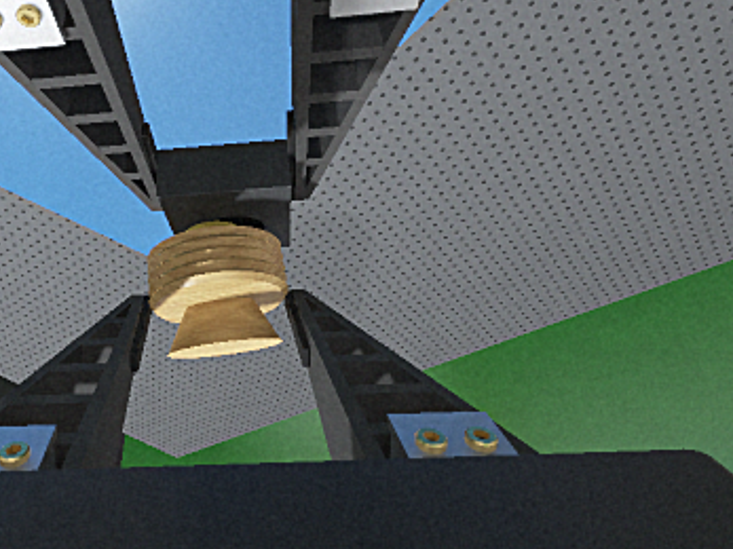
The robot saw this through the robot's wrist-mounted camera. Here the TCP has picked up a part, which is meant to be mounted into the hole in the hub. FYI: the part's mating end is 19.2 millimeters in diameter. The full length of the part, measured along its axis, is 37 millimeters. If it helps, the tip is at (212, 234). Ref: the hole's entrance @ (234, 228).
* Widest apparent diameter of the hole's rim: 60 px
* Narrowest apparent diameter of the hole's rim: 24 px
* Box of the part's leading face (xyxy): [183, 221, 239, 246]
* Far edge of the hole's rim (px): (234, 240)
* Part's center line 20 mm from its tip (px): (218, 292)
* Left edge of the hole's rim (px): (204, 230)
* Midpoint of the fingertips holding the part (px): (218, 299)
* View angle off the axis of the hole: 66.3°
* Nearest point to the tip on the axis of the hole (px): (234, 232)
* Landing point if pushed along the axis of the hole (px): (211, 230)

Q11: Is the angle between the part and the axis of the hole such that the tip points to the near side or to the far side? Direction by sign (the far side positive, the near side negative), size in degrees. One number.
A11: 2.9

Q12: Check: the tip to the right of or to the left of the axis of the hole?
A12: Left

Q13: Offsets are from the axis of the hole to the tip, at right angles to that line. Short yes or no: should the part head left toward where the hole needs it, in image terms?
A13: No

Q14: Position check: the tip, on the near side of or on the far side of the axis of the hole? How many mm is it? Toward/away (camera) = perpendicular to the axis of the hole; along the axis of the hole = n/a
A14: 0 mm

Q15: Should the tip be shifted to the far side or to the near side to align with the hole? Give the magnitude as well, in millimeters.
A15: 0 mm

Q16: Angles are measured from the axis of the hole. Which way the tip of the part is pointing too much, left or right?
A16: It points too much to the left.

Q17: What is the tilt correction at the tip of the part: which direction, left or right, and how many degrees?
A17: Right, 4.4°
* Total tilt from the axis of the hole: 5.2°
